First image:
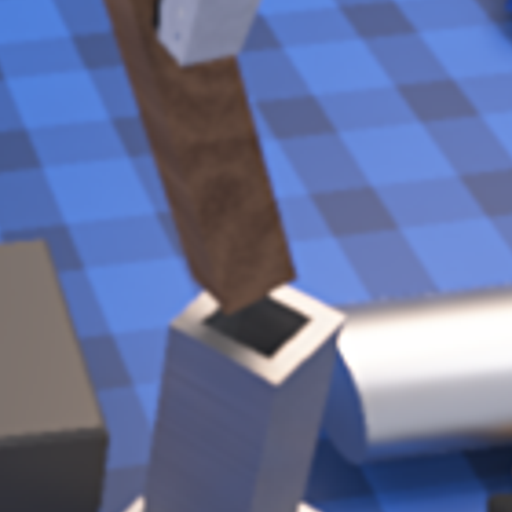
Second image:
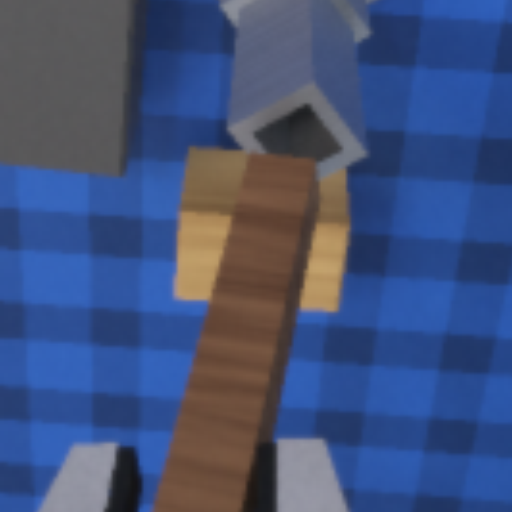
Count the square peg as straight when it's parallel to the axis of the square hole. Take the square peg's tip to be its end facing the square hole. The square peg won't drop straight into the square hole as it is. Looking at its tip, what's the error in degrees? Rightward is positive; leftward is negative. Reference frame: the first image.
+21°

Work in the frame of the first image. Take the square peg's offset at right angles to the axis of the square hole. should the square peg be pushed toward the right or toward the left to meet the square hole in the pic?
toward the right

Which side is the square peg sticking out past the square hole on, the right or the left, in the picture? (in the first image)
left

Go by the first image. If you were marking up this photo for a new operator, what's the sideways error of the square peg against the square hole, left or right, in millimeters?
Left, 2.0 mm

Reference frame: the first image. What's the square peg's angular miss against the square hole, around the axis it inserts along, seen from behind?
29 degrees clockwise
